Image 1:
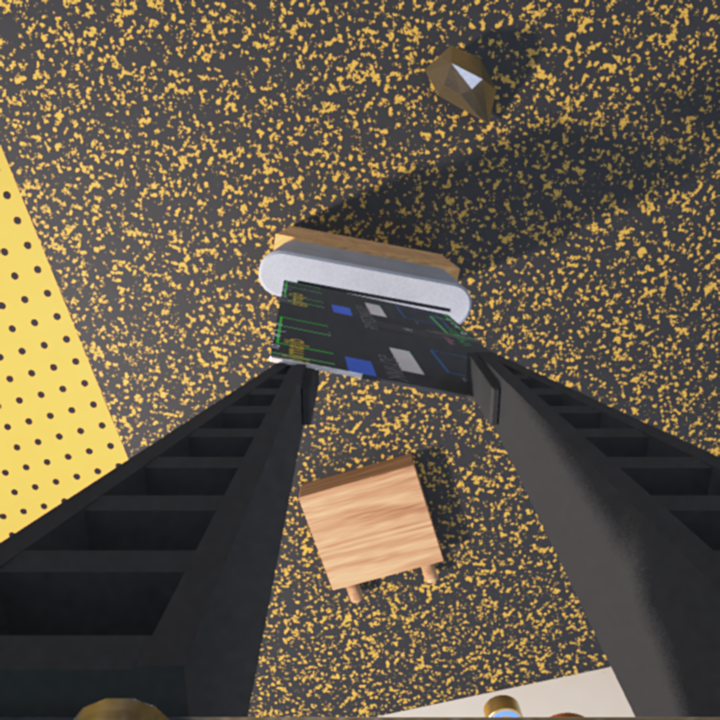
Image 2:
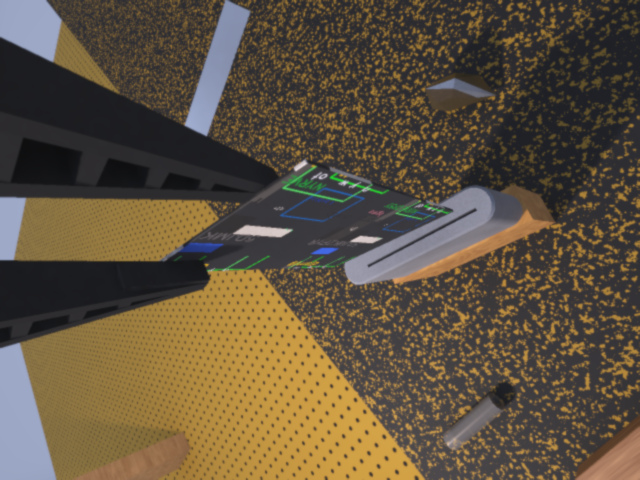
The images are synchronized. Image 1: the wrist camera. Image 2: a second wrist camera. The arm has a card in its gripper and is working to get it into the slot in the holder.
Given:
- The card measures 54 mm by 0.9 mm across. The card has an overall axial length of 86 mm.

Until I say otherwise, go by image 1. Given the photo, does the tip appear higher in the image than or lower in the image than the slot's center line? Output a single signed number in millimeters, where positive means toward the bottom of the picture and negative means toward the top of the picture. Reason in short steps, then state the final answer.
Tip at [367, 298], slot at [374, 296]
Gap along the axis ≈ 16.9 mm
Pushed straight in, it lands at [366, 290]
Its miss has a component of 6.1 px toward the top of the picture
Scale that way ≈ 2.85 px/mm
Offset = 6.1 / 2.85 = 2.1 mm
Answer: -2.1
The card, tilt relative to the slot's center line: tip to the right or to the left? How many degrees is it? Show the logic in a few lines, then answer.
Tip at [367, 298]
50 mm back along its center line: [390, 337]
If it were straight, that would be at [370, 336]
The difference has a component of 19.3 px to the right
At about 4.21 px/mm, that's 19.3 / 4.21 = 4.6 mm
Its back end leans asin(4.6 / 50) = 5° that way, so its tip points to the left
Answer: left, 5°
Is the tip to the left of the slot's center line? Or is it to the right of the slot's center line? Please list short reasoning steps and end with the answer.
Tip at [367, 298], slot at [374, 296]
Gap along the axis ≈ 16.9 mm
Pushed straight in, it lands at [366, 290]
Its miss has a component of 7.9 px to the left
Scale that way ≈ 2.88 px/mm
Offset = 7.9 / 2.88 = 2.7 mm
Answer: left
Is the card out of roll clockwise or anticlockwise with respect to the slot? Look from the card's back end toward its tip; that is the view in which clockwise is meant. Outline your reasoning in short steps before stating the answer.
Across its tip, its midline runs from [288, 282] to [443, 315]
Matched to the slot, that would run from [287, 285] to [444, 311]
So it's rolled about 2° clockwise
Answer: clockwise
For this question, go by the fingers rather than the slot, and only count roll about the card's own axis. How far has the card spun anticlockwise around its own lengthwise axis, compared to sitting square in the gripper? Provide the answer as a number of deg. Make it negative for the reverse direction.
-13
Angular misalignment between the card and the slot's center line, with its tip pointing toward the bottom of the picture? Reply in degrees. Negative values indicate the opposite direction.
0
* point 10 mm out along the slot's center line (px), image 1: [375, 301]
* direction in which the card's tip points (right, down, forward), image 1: [-0.09, -0.28, 0.96]
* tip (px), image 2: [389, 240]
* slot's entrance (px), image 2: [416, 240]
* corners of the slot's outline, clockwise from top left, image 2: [368, 264], [473, 208], [474, 211], [370, 266]
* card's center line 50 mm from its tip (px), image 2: [313, 234]
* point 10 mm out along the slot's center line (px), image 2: [405, 240]
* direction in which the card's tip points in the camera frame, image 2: [0.58, 0.05, 0.81]
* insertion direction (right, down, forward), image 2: [0.65, 0.00, 0.76]
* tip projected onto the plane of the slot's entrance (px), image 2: [409, 240]
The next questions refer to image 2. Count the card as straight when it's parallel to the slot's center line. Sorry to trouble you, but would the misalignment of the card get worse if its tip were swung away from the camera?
Yes
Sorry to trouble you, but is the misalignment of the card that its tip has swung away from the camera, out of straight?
Yes
